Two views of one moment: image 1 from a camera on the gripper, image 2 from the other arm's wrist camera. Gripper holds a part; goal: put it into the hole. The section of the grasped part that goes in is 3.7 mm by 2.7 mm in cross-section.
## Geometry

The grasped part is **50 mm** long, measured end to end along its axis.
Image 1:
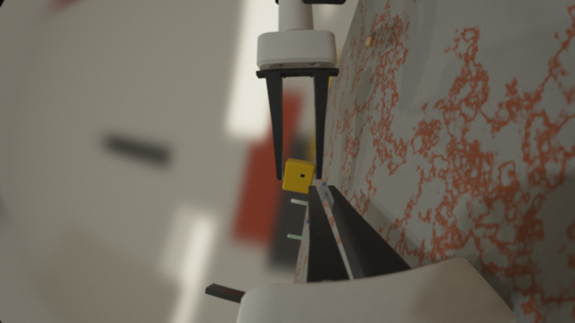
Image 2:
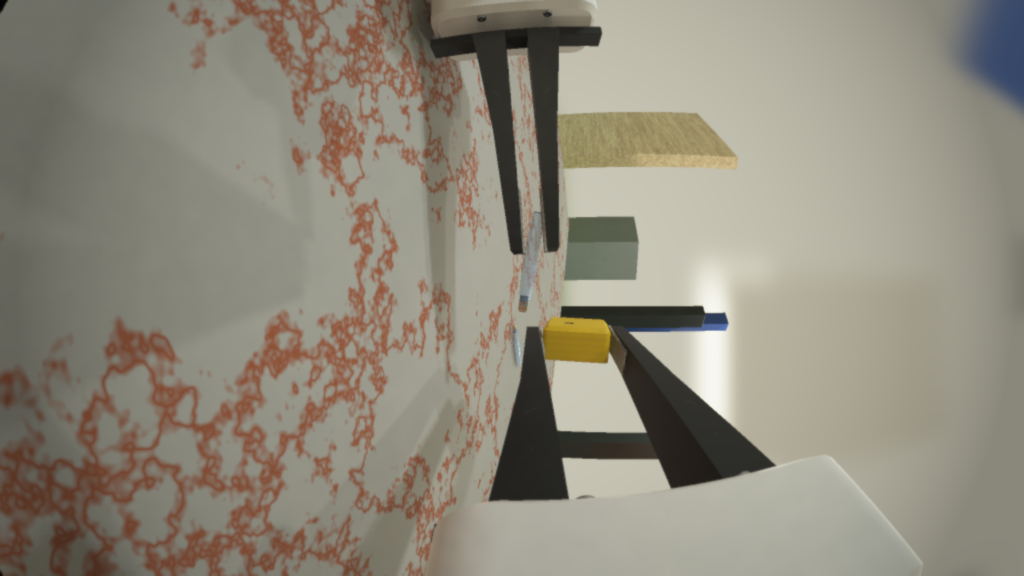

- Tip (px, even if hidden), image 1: (324, 181)
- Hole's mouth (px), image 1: (302, 175)
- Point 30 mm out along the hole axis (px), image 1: (301, 186)
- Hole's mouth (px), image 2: (569, 323)
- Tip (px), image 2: (522, 311)
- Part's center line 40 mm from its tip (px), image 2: (535, 232)
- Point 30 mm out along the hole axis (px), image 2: (572, 261)
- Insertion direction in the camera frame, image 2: [-0.04, 1.00, 0.07]
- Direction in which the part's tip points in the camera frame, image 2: [-0.16, 0.98, 0.08]
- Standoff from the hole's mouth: 4.0 mm
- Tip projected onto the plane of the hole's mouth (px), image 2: (521, 319)
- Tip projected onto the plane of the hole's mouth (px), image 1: (324, 180)
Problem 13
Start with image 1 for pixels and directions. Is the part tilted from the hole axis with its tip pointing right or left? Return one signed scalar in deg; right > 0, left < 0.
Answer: +7
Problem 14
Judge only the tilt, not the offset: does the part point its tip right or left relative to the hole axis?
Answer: Right
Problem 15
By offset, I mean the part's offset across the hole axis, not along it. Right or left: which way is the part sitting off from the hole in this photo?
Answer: right
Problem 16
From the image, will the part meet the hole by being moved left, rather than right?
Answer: Yes
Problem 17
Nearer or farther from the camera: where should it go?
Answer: nearer
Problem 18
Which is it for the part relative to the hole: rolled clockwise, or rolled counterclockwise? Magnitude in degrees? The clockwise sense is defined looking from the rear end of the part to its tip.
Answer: Hard to tell from this view: probably between 33° clockwise and 38° counterclockwise. A closer look or another angle would help.
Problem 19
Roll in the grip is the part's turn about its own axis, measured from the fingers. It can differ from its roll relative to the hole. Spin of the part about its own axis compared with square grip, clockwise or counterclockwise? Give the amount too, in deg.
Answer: Can't tell exactly from this view: somewhere between 19° clockwise and 51° counterclockwise. I'd look again from closer, or from another side.
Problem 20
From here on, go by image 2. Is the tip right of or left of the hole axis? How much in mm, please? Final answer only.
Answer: Left, 23.5 mm
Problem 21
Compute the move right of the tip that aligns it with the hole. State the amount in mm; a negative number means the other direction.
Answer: +23.5
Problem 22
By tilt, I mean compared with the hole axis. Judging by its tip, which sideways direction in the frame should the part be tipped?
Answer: Right
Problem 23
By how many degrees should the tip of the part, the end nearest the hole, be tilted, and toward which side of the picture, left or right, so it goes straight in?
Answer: 7° to the right
